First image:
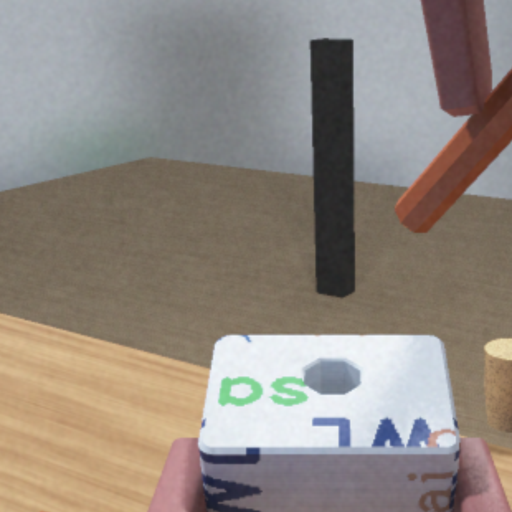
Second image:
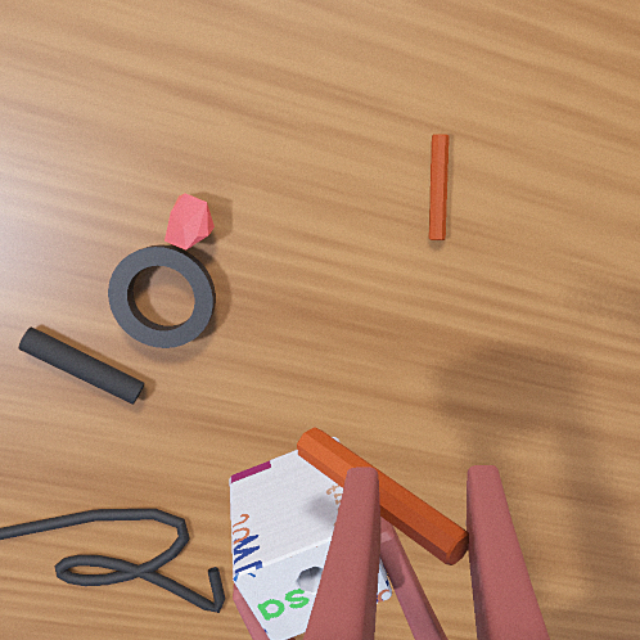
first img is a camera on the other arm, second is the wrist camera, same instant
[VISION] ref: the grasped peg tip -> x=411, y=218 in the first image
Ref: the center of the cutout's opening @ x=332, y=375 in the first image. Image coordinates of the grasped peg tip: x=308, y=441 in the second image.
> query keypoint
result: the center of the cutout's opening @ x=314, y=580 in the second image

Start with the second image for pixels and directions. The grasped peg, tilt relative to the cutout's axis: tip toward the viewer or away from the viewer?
Toward
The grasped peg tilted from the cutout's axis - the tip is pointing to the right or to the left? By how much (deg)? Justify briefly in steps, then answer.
Tip at x=308, y=441
30 mm back along its center line: x=407, y=512
If it were straight, that would be at x=326, y=525
The difference has a component of 84.2 px to the right
At about 5.22 px/mm, that's 84.2 / 5.22 = 16.1 mm
Its rear end leans asin(16.1 / 30) = 32° that way, so its tip points to the left
Answer: Left, 32 degrees
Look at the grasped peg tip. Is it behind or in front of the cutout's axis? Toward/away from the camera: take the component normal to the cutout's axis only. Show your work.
The second image: tip at x=308, y=441, cutout at x=314, y=580
The first image: tip at x=411, y=218, cutout at x=332, y=375
Let g be the gap along the axis, d the offset away from the second image's camera, and s the offset to the right in the second image
s ≈ 4.8 mm
In the second image it looks -29.8 mm out along the axis: 0.68 g + 0.74 d - 0.01 s = -29.8
In the first image it looks 28.0 mm out along the axis: 0.8 g - 0.58 d - 0.12 s = 28.0
Solving: g = 3.9 mm, d = -43.8 mm
Answer: In front
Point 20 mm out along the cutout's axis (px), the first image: x=332, y=253
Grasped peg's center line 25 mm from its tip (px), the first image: x=498, y=119
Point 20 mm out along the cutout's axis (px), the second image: x=324, y=638
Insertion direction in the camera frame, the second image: [-0.23, -0.51, 0.82]
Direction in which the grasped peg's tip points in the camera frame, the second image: [-0.73, -0.47, 0.50]
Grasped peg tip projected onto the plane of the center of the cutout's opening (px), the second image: x=306, y=432
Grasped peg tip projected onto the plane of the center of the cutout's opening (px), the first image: x=410, y=237
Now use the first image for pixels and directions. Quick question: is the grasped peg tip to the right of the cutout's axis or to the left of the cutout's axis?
Right
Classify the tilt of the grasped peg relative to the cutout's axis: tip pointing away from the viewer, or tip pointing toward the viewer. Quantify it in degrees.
Away, 17 degrees
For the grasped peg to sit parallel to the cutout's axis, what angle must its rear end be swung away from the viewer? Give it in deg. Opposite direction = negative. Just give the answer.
17
